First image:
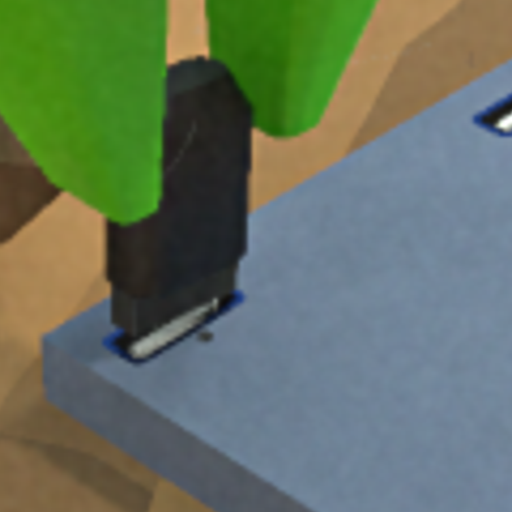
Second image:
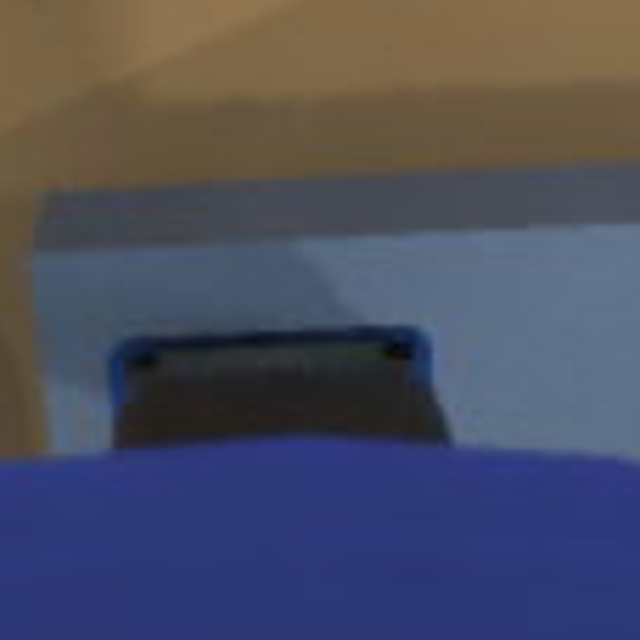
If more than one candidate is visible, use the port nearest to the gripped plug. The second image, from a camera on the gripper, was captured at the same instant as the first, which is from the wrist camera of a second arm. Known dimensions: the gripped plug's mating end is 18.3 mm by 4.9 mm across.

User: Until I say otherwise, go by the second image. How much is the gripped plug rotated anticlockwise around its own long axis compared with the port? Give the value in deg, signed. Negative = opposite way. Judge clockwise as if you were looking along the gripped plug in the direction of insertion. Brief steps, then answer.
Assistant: Across its leading end, its midline runs from (126, 405) to (413, 391)
Matched to the port, that would run from (127, 411) to (413, 385)
So it's rolled about 3° clockwise
Answer: -3
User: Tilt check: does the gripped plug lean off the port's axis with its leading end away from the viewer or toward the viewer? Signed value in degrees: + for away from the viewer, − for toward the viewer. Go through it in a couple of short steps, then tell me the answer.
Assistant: Leading end at (270, 398)
10 mm back along its center line: (283, 471)
If it were straight, that would be at (269, 476)
The difference has a component of 4.9 px toward the viewer
At about 14.68 px/mm, that's 4.9 / 14.68 = 0.3 mm
Its back end leans asin(0.3 / 10) = 2° that way, so its leading end points away from the viewer
Answer: 2
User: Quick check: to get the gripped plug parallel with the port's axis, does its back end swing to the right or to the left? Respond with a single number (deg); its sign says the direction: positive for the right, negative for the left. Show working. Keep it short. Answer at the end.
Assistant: Leading end at (270, 398)
10 mm back along its center line: (283, 471)
If it were straight, that would be at (269, 476)
The difference has a component of 14.2 px to the right
At about 16.91 px/mm, that's 14.2 / 16.91 = 0.8 mm
Its back end leans asin(0.8 / 10) = 5° that way, so its leading end points to the left
Answer: -5
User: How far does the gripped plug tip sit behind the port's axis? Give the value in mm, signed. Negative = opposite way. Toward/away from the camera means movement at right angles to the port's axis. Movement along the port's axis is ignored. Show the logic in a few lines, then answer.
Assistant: The second image: leading end at (270, 398), port at (270, 384)
The first image: leading end at (174, 306), port at (175, 319)
Let g be the gap along the axis, d the offset away from the second image's camera, and s the offset to the right in the second image
s ≈ 0.0 mm
In the second image it looks 0.9 mm out along the axis: 0.46 g + 0.89 d = 0.9
In the first image it looks 1.7 mm out along the axis: 0.8 g - 0.47 d + 0.38 s = 1.7
Solving: g = 2.1 mm, d = -0.1 mm
Answer: -0.1
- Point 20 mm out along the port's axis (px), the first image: (172, 192)
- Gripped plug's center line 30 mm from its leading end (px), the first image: (180, 101)
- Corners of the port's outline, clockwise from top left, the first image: (108, 342), (211, 280), (240, 297), (137, 360)
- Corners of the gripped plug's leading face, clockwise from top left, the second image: (125, 370), (414, 356), (413, 426), (128, 440)
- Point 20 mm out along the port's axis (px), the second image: (268, 547)
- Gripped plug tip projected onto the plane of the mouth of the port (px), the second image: (271, 383)
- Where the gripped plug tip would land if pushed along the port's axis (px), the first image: (174, 319)
